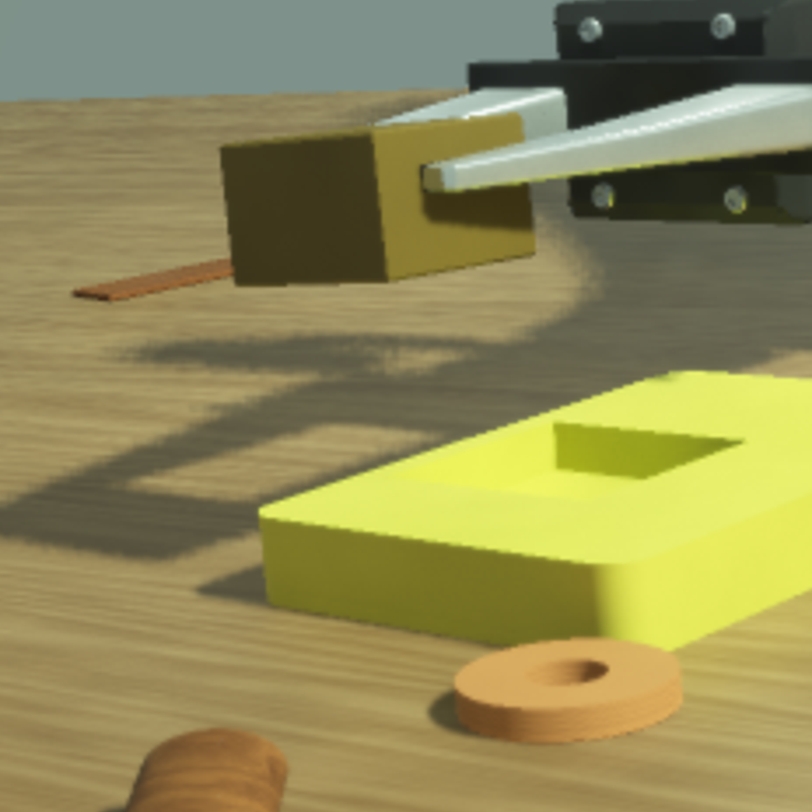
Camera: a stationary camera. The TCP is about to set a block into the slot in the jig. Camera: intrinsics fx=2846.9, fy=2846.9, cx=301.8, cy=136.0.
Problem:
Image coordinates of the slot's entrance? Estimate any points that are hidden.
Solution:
(568, 458)
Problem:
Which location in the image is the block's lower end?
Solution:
(385, 272)
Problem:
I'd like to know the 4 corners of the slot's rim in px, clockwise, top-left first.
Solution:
(387, 476), (552, 421), (750, 440), (586, 501)
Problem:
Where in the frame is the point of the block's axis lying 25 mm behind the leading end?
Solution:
(370, 135)
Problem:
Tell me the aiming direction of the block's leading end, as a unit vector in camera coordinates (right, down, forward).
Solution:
[0.11, 0.99, 0.02]
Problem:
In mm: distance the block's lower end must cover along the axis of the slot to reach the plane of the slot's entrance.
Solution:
37.2 mm
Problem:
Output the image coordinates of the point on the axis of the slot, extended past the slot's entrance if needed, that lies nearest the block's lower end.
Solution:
(549, 258)
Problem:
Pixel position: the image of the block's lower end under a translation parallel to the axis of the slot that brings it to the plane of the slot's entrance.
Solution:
(405, 471)
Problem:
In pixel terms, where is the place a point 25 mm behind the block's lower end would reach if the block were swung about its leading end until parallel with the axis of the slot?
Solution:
(371, 136)
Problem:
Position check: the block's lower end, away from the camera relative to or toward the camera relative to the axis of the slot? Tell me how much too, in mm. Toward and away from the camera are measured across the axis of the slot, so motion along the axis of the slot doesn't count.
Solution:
Can't tell exactly from this view: somewhere between 5.0 mm toward and 7.0 mm away. A closer look or another angle would help.
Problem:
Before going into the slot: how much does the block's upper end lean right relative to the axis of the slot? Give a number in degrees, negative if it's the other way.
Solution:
-1
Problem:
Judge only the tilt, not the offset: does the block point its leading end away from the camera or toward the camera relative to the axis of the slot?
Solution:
toward
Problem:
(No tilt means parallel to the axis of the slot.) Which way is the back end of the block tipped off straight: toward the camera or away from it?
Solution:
The back end is tipped away from the camera.
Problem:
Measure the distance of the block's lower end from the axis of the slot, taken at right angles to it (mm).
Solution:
30.0 mm
